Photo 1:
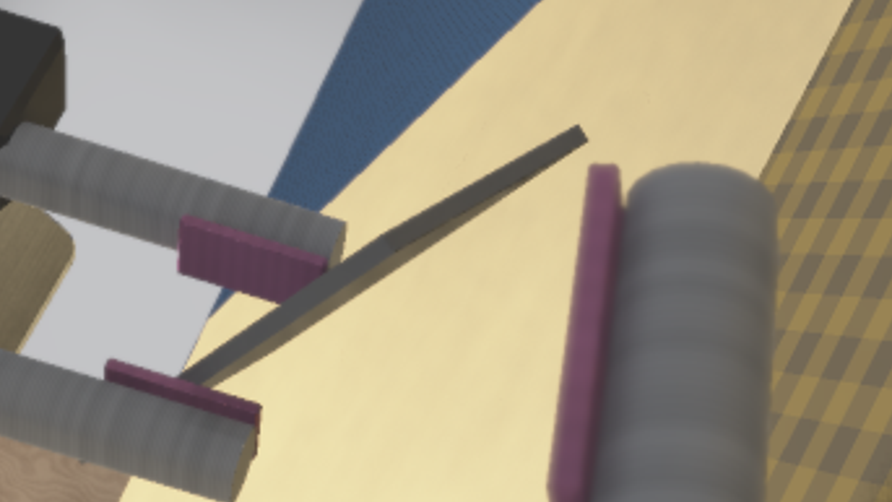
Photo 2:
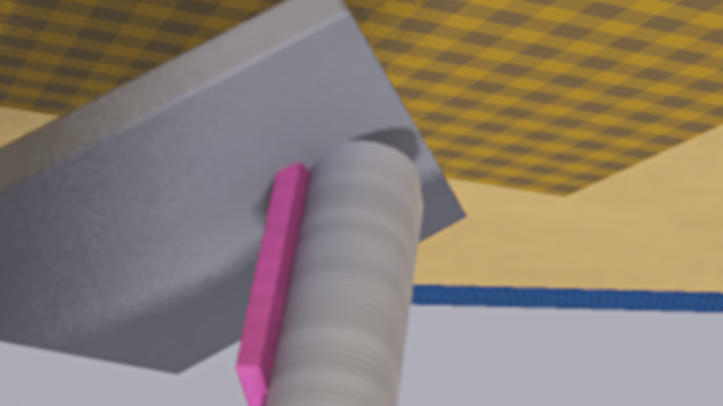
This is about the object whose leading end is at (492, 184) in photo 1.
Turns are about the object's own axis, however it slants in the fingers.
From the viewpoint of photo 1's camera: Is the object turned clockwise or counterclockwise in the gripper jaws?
Clockwise
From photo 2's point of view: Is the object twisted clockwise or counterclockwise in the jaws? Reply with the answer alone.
Counterclockwise
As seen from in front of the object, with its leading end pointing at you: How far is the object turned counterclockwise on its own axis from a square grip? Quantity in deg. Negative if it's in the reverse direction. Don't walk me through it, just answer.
-30.6
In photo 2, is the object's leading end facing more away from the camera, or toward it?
Away
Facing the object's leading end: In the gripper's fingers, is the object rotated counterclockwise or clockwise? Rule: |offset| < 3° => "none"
Clockwise
